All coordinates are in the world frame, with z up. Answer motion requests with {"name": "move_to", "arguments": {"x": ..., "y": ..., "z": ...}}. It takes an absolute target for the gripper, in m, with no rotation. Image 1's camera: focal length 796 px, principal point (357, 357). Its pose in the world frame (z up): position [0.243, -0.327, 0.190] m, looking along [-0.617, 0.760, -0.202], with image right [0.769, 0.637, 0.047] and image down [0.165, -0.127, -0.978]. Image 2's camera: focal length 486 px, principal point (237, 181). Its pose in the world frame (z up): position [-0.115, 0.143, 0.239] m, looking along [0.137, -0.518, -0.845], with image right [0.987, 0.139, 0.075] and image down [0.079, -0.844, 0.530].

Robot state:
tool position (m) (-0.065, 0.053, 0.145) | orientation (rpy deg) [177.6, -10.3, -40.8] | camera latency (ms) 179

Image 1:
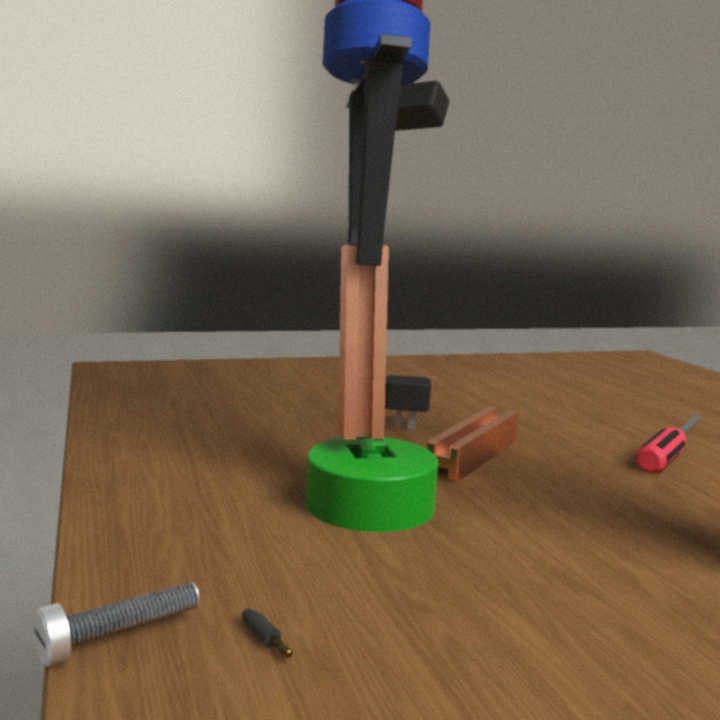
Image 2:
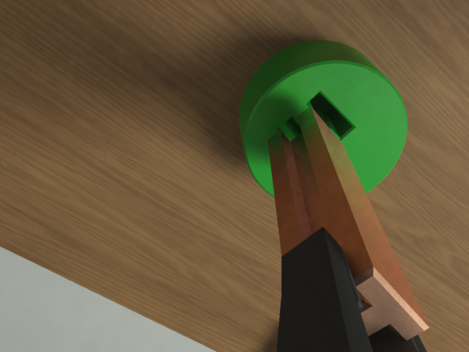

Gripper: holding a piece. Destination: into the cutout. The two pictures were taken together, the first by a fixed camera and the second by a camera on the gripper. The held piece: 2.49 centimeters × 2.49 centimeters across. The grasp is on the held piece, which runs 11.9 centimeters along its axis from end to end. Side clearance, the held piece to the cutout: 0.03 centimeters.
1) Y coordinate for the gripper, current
0.053 m
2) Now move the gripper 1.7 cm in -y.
{"name": "move_to", "arguments": {"x": -0.065, "y": 0.036, "z": 0.145}}
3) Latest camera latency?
179 ms
